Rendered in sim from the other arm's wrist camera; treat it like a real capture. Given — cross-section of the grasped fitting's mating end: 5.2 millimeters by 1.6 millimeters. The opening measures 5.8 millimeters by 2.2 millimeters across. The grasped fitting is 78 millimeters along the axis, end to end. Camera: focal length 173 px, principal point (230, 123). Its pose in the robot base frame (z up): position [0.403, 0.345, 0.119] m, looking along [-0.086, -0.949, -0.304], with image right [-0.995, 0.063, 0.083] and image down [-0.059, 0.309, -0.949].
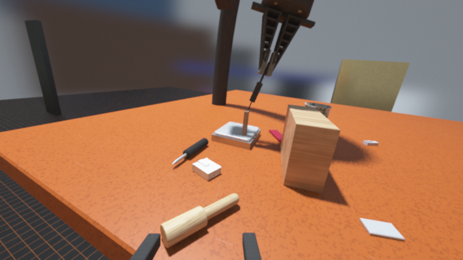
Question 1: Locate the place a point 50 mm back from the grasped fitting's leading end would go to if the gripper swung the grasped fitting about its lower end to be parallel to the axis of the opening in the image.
(251, 77)
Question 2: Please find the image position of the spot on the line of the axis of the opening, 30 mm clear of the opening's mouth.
(249, 91)
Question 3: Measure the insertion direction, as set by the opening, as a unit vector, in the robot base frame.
[0.00, 0.00, -1.00]
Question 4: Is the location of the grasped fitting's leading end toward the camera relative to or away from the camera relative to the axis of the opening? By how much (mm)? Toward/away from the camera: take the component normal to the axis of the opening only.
Can't tell exactly from this view: somewhere between 19.0 mm toward and 9.0 mm away. A closer look or another angle would help.
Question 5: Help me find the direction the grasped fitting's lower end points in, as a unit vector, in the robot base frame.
[0.30, 0.02, -0.95]
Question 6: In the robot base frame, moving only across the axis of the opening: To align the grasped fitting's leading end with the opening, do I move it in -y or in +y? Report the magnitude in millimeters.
Can't tell exactly from this view: somewhere between 5.0 mm -y and 18.0 mm +y. A closer look or another angle would help.
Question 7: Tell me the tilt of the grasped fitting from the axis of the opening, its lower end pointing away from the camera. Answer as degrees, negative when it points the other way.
-5
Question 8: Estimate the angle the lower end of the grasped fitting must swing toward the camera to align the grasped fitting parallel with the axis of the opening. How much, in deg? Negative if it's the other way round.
-5
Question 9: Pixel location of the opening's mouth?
(246, 110)
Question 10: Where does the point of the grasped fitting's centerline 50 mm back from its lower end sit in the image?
(261, 80)
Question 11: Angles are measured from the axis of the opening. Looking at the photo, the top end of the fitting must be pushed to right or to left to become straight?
left
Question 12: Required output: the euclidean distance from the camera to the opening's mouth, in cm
27.5 cm
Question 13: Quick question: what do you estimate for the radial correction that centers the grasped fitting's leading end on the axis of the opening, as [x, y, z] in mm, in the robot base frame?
[2.5, 4.3, 0.0]
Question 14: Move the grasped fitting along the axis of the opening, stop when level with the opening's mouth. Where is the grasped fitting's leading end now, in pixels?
(248, 110)
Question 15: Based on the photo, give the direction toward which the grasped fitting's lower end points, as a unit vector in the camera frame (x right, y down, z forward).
[-0.38, 0.89, 0.24]
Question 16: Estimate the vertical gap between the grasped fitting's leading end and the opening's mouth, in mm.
0.5 mm
